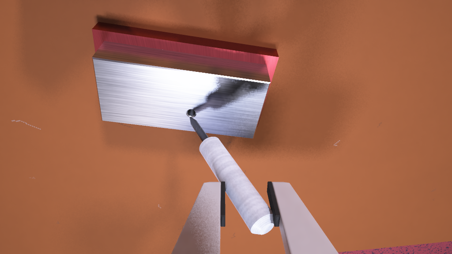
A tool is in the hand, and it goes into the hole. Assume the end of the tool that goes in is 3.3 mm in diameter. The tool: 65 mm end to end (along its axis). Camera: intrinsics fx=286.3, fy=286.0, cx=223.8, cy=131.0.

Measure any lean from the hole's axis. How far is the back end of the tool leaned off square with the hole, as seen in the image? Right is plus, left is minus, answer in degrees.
26.7°

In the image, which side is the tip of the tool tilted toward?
Left

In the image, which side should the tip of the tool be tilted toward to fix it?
Right
